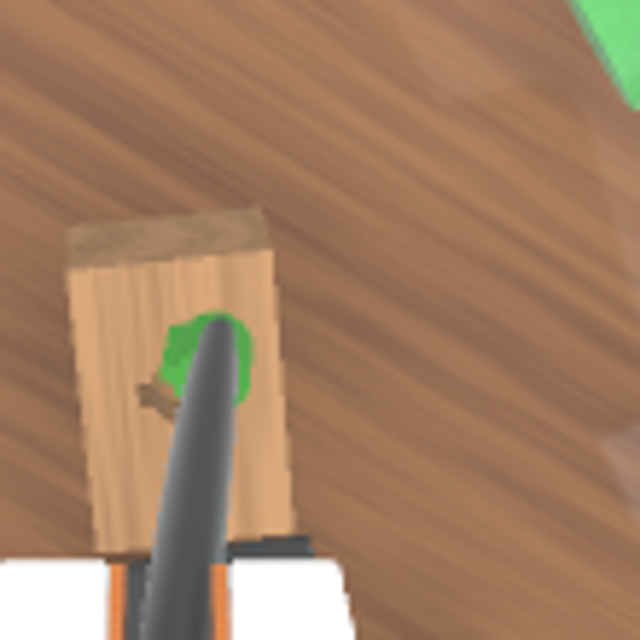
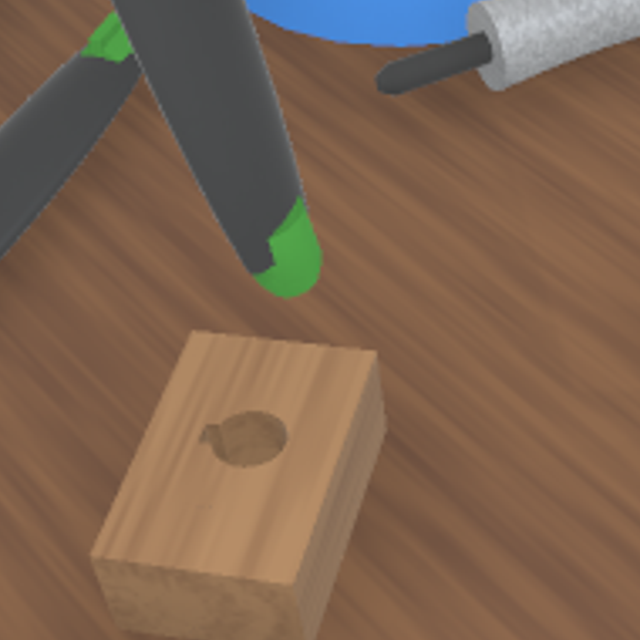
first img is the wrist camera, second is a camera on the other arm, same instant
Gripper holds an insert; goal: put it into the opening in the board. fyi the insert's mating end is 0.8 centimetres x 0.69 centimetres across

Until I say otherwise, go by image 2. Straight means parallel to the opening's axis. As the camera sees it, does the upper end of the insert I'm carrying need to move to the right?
Yes
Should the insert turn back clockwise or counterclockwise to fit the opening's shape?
counterclockwise
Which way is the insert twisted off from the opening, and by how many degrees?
Clockwise, 15°
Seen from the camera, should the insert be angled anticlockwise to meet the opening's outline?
Yes
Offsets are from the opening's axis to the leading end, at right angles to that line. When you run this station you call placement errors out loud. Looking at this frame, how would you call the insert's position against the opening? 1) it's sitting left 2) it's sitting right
2
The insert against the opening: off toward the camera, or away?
away
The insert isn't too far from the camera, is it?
Yes, it is.
